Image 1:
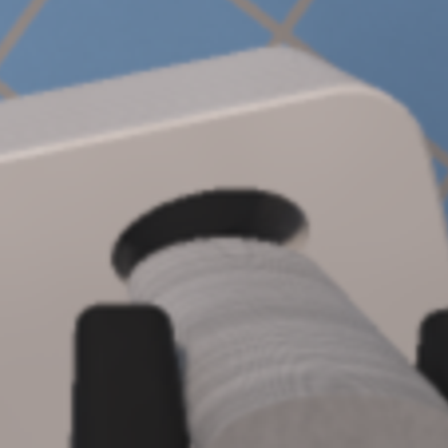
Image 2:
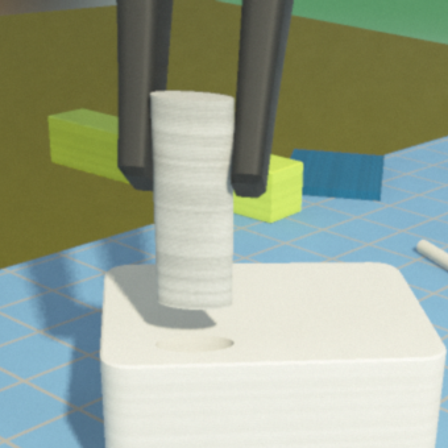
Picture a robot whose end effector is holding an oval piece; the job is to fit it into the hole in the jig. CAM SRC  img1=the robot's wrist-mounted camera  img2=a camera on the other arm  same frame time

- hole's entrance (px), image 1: (210, 243)
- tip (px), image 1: (229, 289)
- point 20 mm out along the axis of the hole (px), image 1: (245, 294)
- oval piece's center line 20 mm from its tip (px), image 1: (271, 350)
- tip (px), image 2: (194, 302)
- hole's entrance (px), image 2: (195, 343)
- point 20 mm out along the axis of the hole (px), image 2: (194, 263)
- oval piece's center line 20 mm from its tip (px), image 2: (193, 219)
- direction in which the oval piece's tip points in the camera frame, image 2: [-0.06, 0.88, 0.48]
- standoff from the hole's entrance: 9.7 mm
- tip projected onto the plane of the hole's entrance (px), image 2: (195, 340)
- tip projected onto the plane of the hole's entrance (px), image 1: (213, 265)
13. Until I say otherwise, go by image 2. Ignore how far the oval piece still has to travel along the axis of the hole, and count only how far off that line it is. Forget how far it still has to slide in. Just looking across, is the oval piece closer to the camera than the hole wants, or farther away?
farther away
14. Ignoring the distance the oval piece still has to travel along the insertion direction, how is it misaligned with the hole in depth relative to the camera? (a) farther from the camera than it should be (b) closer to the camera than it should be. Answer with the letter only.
a
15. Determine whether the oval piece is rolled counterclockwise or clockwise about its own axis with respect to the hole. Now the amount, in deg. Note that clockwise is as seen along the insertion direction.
11.6° clockwise
